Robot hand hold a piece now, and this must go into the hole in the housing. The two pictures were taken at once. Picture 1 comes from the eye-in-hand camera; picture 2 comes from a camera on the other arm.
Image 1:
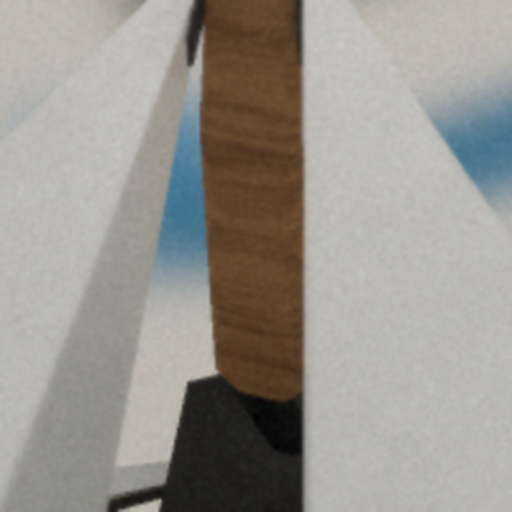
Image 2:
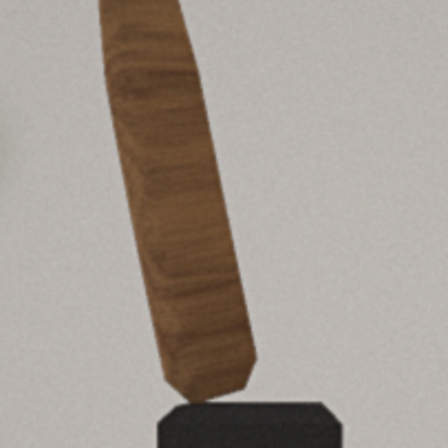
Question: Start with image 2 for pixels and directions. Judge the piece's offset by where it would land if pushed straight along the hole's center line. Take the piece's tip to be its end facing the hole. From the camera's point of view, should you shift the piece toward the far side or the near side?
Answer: The near side
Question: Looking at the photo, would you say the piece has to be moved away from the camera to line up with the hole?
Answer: No
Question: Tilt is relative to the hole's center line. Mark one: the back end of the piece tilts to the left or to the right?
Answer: left
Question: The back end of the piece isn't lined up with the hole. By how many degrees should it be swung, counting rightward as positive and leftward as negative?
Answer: +12°
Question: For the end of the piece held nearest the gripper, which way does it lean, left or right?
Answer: left
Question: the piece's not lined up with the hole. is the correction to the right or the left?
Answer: to the right
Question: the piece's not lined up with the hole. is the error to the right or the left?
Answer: to the left
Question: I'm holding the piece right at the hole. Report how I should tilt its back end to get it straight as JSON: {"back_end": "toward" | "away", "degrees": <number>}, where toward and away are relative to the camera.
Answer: {"back_end": "away", "degrees": 5}
